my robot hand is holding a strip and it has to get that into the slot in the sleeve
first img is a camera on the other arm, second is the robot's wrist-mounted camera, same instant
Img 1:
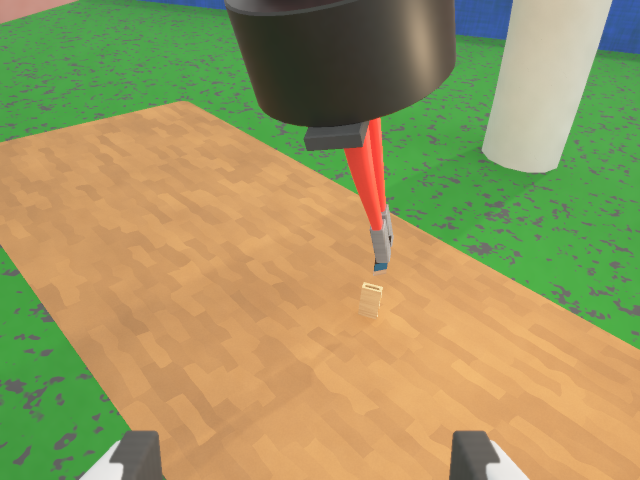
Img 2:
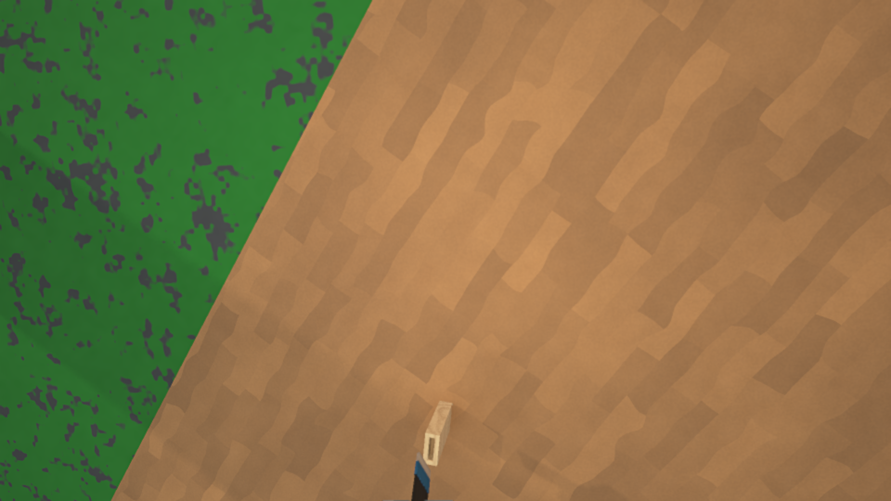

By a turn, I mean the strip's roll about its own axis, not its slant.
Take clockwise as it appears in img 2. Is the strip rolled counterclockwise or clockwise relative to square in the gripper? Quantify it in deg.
counterclockwise, 26°
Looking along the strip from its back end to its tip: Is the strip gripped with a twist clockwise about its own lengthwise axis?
no
